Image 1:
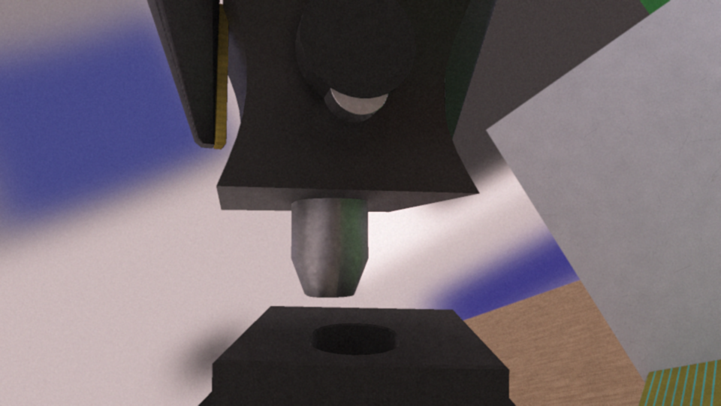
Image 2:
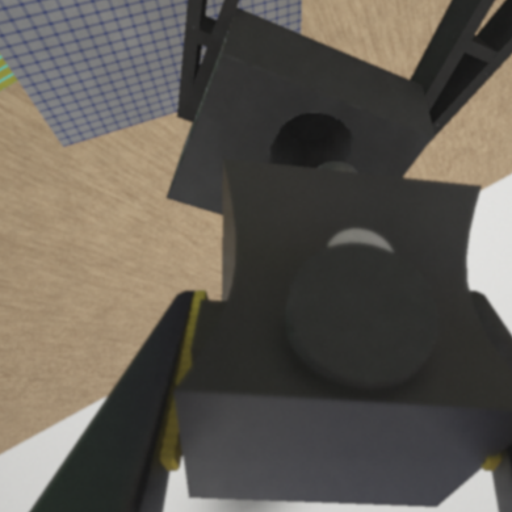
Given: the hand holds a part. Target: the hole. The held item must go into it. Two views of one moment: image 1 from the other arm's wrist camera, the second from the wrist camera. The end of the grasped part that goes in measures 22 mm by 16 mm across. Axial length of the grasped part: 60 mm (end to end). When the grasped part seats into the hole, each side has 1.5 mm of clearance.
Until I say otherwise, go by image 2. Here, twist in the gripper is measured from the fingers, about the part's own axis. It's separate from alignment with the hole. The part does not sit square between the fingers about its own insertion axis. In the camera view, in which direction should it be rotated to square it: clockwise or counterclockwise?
Counterclockwise
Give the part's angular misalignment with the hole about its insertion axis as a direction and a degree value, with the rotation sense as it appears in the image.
anticlockwise 17 deg
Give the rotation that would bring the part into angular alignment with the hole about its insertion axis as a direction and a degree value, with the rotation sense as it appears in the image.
clockwise 17 deg
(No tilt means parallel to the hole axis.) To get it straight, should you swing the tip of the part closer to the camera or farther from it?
farther
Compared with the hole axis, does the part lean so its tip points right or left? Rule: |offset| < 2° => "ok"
ok
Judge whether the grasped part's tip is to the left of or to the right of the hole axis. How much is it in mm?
right, 6.2 mm
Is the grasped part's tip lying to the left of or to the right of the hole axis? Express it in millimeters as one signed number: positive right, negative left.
+6.2
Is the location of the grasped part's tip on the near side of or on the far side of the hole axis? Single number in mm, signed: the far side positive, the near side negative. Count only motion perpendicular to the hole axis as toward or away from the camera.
+0.7
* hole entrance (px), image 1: (354, 337)
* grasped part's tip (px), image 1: (328, 294)
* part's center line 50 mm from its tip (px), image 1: (328, 76)
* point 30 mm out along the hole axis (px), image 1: (357, 204)
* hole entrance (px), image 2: (309, 152)
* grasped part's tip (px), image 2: (334, 181)
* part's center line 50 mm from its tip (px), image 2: (335, 398)
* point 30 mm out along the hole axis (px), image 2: (305, 244)
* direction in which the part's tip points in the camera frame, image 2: [0.00, -0.68, 0.73]
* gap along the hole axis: 9.9 mm
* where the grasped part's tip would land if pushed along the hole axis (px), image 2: (333, 154)
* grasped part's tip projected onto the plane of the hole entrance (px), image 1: (327, 338)
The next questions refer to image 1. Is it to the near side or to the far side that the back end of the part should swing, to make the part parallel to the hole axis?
near side
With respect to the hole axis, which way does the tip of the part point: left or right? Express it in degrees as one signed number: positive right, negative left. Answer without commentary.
+1
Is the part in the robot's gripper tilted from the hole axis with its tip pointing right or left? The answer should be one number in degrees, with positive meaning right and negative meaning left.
+1
